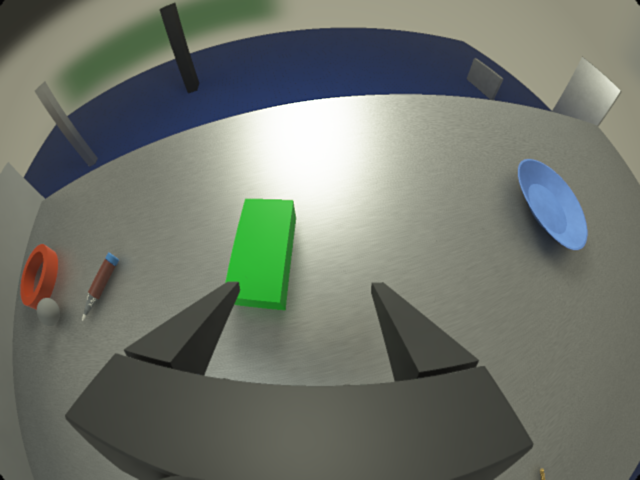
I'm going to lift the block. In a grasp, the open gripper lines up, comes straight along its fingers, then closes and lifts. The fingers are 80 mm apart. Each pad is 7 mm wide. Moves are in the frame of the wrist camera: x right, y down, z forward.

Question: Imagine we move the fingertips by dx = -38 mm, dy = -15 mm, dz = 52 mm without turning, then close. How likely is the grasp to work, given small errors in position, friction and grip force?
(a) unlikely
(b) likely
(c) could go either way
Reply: c

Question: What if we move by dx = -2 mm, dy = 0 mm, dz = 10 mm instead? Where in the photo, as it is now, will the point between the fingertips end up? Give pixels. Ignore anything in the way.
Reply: [301, 284]

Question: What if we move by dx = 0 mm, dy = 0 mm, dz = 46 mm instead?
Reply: [307, 276]
